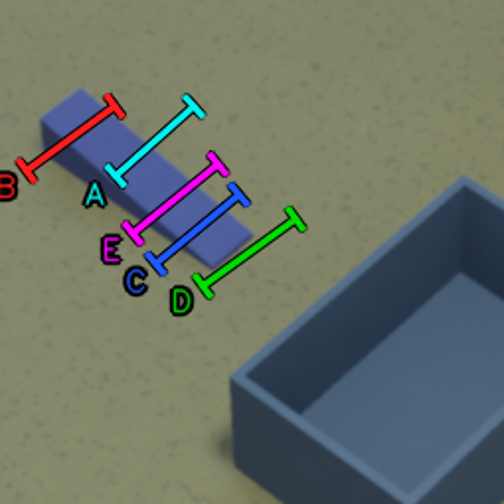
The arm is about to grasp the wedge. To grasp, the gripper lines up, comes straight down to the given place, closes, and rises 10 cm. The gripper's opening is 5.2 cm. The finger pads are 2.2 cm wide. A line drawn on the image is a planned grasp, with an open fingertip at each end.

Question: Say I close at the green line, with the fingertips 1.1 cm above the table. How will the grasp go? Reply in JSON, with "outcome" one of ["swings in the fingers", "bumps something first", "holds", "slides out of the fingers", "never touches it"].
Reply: {"outcome": "never touches it"}
